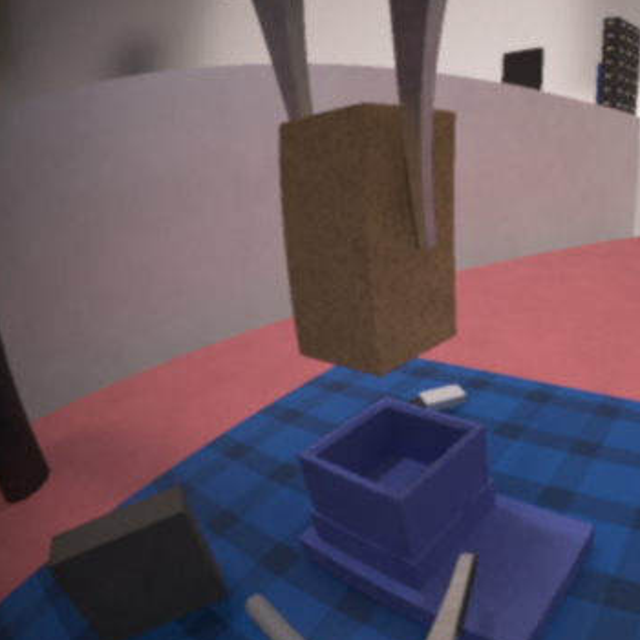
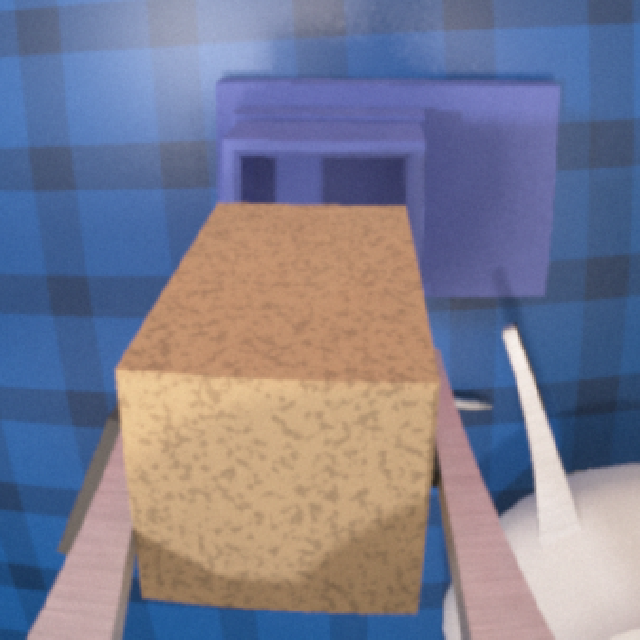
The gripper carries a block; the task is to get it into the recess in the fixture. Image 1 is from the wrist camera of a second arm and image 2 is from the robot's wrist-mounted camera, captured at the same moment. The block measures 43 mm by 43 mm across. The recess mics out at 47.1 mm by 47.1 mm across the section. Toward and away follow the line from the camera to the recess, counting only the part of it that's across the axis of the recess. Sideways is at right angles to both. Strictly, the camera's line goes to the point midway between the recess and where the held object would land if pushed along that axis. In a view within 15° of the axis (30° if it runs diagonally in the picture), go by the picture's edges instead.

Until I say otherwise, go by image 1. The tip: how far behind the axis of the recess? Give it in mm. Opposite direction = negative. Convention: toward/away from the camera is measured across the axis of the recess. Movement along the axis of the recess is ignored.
1.3
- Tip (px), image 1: (378, 345)
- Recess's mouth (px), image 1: (391, 439)
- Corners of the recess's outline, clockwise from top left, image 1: (313, 451), (386, 402), (469, 427), (398, 488)
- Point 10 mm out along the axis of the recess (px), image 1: (387, 418)
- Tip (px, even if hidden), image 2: (311, 290)
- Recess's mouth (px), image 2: (322, 239)
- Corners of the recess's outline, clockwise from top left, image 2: (239, 157), (408, 160), (402, 316), (242, 312)
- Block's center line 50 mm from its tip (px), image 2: (294, 395)
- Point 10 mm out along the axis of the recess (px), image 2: (321, 251)
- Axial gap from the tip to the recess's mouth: 40.5 mm
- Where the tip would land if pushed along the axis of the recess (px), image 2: (320, 236)
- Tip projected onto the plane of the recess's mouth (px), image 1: (391, 438)
